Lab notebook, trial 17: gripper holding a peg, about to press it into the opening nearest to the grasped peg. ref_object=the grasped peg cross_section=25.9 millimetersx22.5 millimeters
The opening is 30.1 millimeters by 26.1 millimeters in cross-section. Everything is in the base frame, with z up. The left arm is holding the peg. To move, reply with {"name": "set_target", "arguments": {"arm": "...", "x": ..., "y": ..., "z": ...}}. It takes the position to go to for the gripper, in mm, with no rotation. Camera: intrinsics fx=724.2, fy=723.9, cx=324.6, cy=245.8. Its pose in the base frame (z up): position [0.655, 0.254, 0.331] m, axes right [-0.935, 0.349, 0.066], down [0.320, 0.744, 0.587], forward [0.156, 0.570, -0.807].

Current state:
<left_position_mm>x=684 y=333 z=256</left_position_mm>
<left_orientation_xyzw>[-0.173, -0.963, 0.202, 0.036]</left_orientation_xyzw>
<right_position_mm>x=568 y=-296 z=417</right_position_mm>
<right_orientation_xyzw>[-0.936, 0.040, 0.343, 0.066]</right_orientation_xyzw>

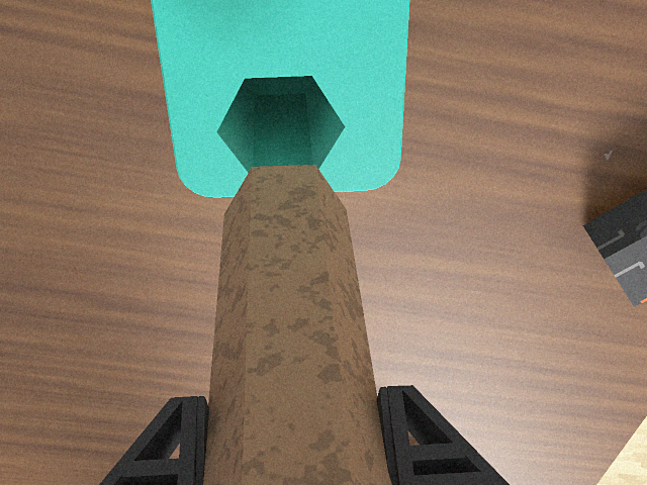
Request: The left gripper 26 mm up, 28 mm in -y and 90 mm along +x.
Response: {"name": "set_target", "arguments": {"arm": "left", "x": 774, "y": 305, "z": 282}}

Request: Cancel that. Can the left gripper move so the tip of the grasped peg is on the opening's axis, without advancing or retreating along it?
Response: {"name": "set_target", "arguments": {"arm": "left", "x": 682, "y": 327, "z": 256}}

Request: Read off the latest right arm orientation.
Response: [-0.936, 0.040, 0.343, 0.066]
